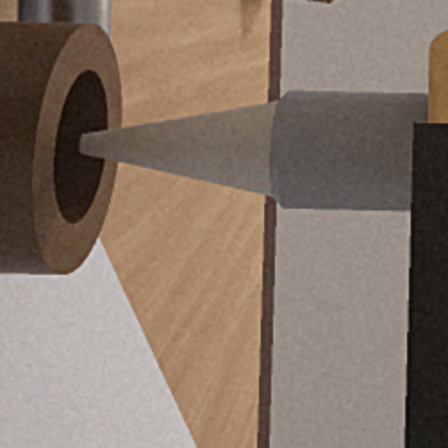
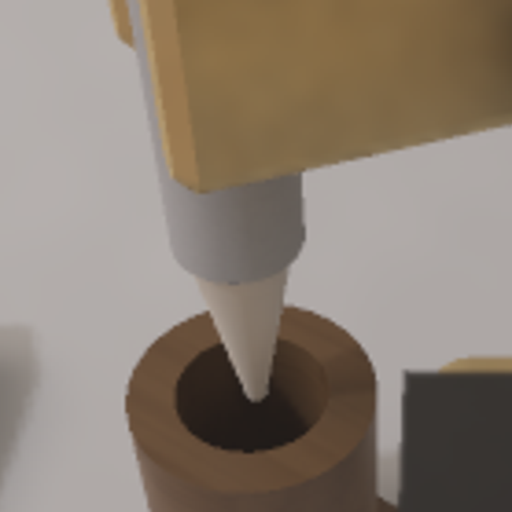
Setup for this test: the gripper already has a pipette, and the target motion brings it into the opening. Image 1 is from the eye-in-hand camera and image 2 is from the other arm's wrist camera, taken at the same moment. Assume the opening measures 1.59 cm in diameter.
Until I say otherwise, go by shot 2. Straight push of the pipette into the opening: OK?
Yes. It's lined up and straight, so guide it straight in.
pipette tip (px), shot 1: (82, 143)
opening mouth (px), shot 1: (83, 145)
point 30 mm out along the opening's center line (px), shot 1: (362, 151)
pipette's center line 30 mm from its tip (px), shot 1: (364, 150)
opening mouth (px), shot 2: (252, 392)
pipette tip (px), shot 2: (256, 393)
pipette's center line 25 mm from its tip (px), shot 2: (234, 209)
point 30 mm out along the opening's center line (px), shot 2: (225, 164)
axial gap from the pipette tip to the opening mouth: 0 mm
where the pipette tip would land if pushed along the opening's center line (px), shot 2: (256, 394)
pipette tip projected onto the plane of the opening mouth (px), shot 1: (81, 143)
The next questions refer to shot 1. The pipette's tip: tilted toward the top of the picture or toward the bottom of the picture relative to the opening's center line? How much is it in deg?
0°
